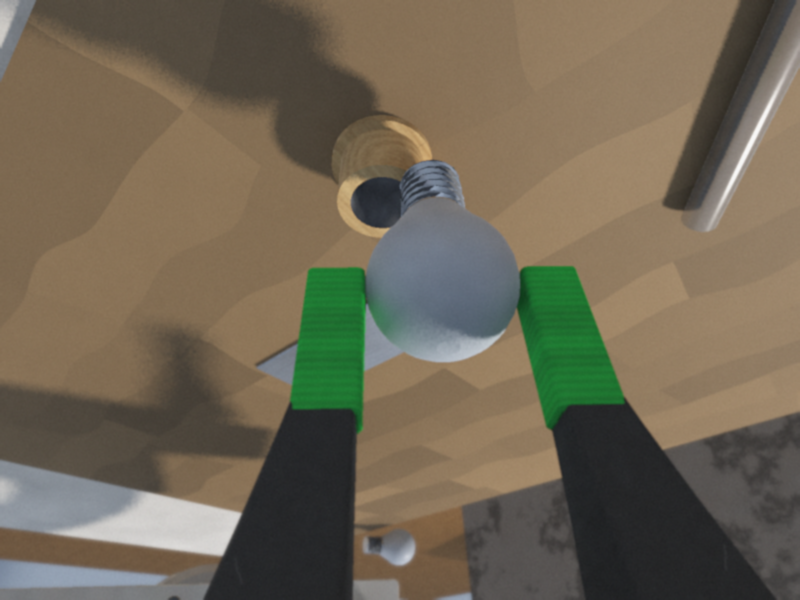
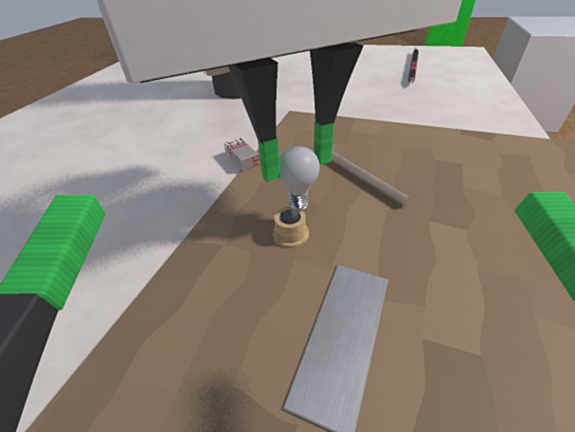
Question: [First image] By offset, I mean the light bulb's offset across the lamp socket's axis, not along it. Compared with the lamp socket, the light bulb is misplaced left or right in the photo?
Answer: Right

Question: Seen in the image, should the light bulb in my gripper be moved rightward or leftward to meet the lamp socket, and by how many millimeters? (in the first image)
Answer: Leftward, 9.7 mm

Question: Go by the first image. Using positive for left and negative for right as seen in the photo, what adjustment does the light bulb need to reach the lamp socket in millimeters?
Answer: +9.7 mm

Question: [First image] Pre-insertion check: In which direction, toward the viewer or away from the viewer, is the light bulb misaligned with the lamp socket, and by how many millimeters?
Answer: Toward the viewer, 5.3 mm
